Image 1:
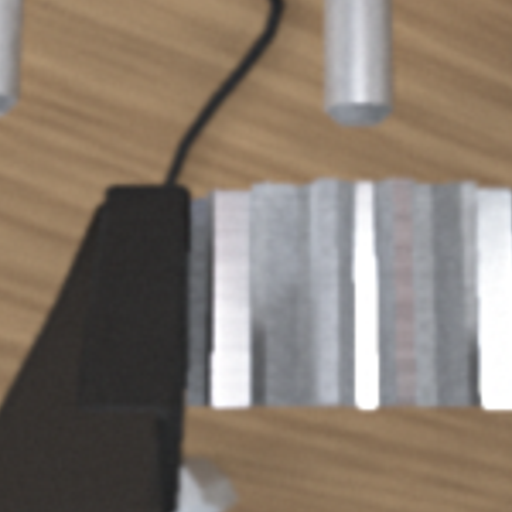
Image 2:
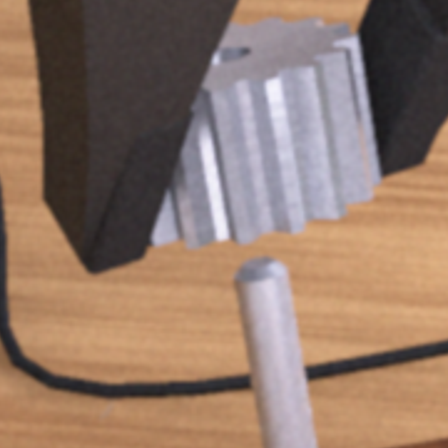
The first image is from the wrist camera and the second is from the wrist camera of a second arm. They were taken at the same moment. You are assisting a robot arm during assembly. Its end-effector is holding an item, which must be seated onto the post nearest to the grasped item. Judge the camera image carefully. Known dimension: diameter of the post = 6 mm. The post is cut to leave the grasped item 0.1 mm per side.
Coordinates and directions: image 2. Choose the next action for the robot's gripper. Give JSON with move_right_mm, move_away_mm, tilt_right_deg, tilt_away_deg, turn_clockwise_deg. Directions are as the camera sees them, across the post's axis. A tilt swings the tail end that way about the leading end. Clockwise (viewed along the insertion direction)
{"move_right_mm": 0.0, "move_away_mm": 0.0, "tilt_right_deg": 0, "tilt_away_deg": 0, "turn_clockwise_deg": 0}
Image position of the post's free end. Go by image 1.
[359, 123]
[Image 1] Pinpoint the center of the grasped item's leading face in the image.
[360, 203]
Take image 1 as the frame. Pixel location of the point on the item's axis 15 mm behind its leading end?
[363, 385]
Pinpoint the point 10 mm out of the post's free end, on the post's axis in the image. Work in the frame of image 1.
[360, 239]
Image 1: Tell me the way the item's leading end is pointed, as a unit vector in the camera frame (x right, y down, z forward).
[0.00, -0.97, 0.26]
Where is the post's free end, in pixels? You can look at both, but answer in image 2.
[258, 262]
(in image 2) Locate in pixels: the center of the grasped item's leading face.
[248, 202]
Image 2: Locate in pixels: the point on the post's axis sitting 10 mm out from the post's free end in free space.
[243, 176]
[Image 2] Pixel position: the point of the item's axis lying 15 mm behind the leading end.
[224, 70]
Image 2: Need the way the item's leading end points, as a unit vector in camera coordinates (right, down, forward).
[0.15, 0.93, 0.34]
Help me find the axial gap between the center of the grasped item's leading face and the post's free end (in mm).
7.0 mm
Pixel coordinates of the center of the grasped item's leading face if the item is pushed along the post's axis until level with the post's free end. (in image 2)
[258, 262]
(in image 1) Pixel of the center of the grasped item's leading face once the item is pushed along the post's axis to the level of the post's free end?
[359, 122]
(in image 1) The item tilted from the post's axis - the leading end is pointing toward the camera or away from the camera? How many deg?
toward, 0.3°
